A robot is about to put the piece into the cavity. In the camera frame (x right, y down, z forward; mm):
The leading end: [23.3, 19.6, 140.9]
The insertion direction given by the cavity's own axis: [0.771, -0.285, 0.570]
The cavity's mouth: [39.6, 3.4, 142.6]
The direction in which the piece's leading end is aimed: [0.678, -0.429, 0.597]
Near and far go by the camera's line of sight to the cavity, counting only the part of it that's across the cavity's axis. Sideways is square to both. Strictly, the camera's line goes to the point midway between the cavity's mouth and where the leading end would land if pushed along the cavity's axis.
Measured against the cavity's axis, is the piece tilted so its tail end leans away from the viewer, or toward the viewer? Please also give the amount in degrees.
0°

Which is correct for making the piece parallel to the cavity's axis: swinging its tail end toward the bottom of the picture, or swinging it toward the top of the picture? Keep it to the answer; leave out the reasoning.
up

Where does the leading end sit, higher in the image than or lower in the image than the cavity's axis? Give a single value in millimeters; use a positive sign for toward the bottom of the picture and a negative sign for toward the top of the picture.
7.2

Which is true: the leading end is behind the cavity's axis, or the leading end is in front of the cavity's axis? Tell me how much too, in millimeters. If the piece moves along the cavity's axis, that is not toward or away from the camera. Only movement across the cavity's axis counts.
12.3 mm behind
